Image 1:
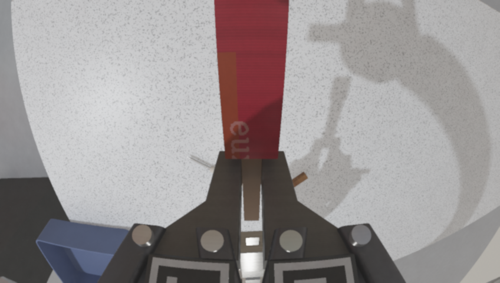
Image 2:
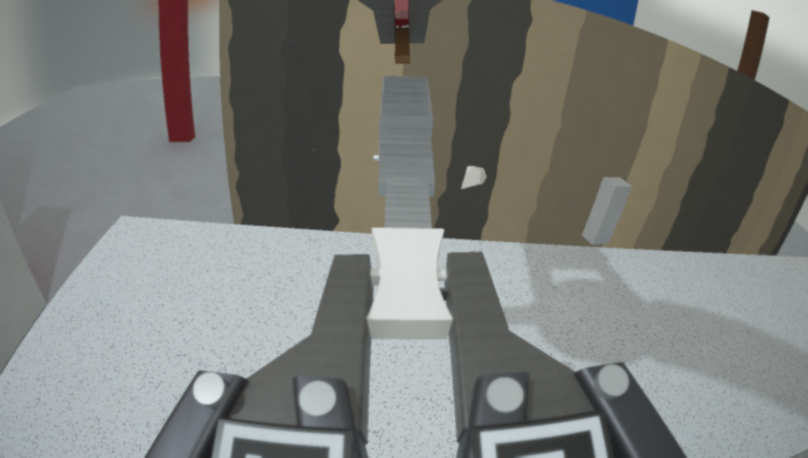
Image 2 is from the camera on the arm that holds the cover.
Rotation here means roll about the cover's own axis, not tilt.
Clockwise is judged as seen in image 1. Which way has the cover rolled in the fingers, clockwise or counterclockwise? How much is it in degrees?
3 deg counterclockwise
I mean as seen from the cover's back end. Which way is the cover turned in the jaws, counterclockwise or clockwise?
clockwise
